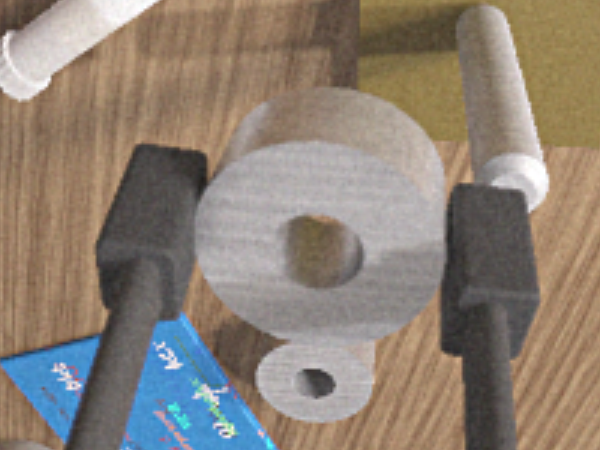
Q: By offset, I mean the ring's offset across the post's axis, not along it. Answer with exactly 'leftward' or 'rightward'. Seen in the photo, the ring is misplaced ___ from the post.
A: leftward
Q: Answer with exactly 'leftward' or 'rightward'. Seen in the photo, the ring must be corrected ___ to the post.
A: rightward
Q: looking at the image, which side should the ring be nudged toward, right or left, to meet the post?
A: right
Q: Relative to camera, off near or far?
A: Near
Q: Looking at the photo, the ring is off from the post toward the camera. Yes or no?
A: Yes
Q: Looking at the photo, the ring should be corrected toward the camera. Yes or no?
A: No
